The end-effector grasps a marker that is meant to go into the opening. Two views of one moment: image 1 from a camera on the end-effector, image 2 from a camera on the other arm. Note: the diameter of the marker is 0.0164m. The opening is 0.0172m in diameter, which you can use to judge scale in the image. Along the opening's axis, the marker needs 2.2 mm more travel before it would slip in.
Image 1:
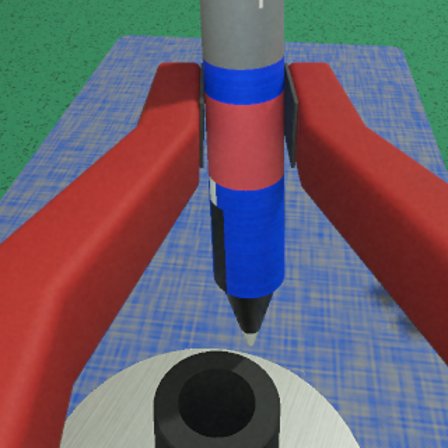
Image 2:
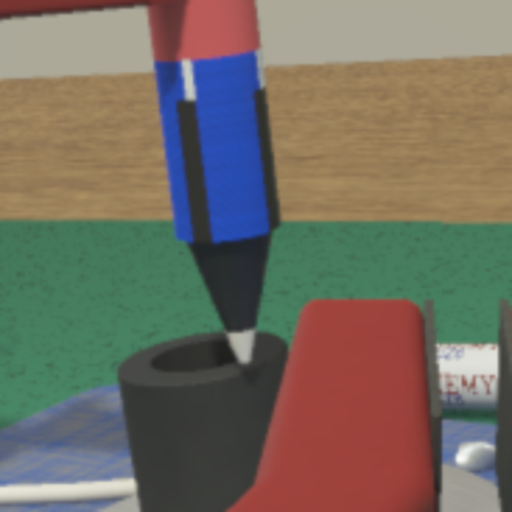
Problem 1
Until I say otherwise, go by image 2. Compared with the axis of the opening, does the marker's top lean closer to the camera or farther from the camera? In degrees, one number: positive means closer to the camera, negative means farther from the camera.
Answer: -1
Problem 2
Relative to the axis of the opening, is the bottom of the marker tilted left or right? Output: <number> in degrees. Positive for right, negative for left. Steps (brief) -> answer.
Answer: Bottom at (244, 361)
50 mm back along its center line: (206, 41)
If it were straight, that would be at (196, 43)
The difference has a component of 9.8 px right
At about 6.68 px/mm, that's 9.8 / 6.68 = 1.5 mm
Its top leans asin(1.5 / 50) = 2° that way, so its bottom points left
=> -2
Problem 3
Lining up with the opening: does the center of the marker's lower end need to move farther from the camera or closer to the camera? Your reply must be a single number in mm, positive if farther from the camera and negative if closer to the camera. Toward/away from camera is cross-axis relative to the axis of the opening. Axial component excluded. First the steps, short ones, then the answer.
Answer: Image 2: bottom at (244, 361), opening at (202, 355)
Image 1: bottom at (250, 343), opening at (216, 401)
Let g be the gap along the axis, d the offset away from image 2's camera, and s the offset to the right in image 2
s ≈ 6.5 mm
In image 2 it looks -1.9 mm out along the axis: 0.96 g + 0.27 d = -1.9
In image 1 it looks 8.2 mm across the axis (right is positive): -0.81 d - 0.58 s = 8.2
Solving: g = 2.2 mm, d = -14.8 mm
=> 14.8
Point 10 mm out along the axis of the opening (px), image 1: (216, 367)
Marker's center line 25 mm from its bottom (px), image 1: (248, 257)
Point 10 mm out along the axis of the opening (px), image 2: (193, 296)
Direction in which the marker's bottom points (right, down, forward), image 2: [0.10, 0.98, 0.18]
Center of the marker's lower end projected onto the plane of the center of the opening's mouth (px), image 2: (246, 374)
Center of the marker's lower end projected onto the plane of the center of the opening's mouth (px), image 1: (250, 350)
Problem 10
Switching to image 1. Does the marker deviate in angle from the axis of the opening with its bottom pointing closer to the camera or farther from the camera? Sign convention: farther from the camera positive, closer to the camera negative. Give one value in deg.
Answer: -1
